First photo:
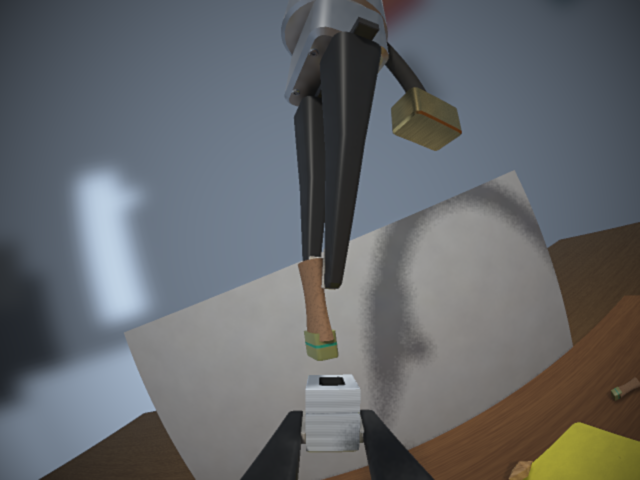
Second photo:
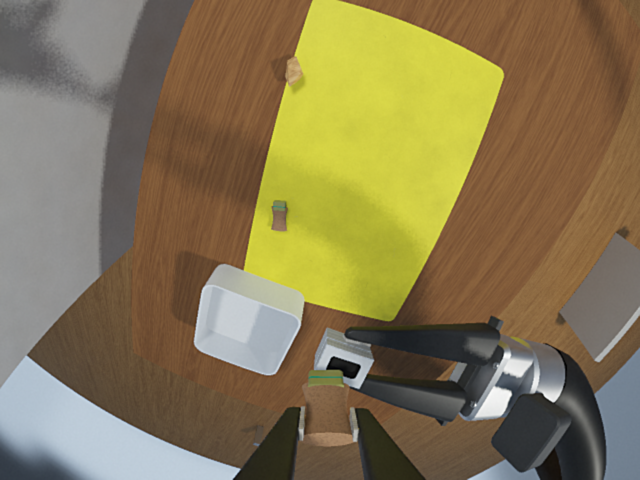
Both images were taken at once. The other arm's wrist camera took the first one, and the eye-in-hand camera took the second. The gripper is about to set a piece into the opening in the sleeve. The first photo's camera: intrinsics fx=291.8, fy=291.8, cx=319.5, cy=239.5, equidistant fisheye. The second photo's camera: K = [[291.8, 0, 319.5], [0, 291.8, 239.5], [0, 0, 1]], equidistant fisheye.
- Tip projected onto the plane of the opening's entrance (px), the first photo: [322, 376]
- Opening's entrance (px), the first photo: [331, 381]
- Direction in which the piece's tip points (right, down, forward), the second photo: [-0.01, -0.21, 0.98]
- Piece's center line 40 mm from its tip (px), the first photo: [309, 262]
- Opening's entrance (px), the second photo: [343, 367]
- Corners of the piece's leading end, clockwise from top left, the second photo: [309, 369], [341, 370], [340, 383], [309, 383]
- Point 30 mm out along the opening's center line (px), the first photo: [331, 305]

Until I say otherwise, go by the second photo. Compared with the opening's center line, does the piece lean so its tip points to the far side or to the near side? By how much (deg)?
Near side, 9°

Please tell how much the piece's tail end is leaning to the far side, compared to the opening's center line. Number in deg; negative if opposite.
9
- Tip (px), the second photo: [325, 376]
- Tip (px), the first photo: [322, 356]
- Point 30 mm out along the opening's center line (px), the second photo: [346, 400]
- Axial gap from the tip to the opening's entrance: 9 mm

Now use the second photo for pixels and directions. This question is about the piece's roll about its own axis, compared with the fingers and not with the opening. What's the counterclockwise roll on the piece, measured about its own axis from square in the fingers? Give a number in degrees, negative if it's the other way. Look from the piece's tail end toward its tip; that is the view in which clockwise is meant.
0
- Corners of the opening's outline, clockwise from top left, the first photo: [318, 376], [342, 376], [346, 385], [318, 385]
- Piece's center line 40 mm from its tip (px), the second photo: [327, 439]
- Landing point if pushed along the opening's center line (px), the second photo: [325, 368]
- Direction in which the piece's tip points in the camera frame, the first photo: [0.13, 0.98, -0.18]
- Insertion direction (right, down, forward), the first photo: [0.00, 0.96, -0.26]

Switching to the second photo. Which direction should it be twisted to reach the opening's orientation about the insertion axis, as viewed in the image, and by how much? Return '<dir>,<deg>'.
clockwise,20

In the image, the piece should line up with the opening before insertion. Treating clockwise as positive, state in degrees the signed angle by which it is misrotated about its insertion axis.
-20°

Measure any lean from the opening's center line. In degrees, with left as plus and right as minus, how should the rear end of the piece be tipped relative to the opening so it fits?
+2°

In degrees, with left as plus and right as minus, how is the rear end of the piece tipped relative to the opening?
-2°
